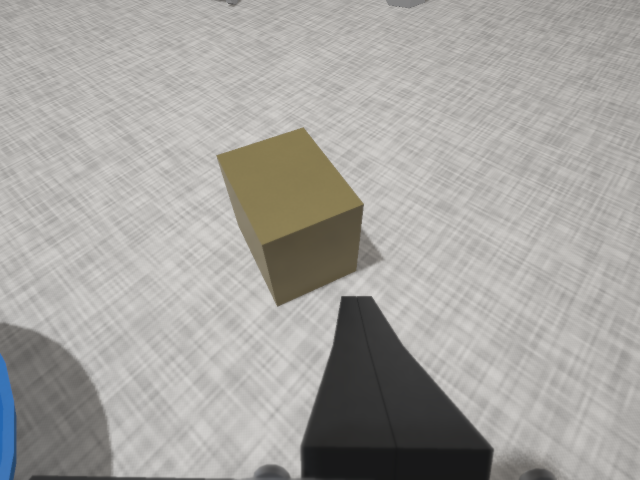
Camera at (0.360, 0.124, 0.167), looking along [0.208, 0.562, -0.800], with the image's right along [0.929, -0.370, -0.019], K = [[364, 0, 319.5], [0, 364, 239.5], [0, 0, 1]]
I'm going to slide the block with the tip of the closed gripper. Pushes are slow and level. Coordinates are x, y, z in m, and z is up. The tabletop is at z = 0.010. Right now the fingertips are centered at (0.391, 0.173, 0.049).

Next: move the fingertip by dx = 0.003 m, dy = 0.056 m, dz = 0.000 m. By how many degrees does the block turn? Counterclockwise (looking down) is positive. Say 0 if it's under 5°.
9

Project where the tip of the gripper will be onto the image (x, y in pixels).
(309, 201)

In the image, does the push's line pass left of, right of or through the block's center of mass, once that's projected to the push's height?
Right of it
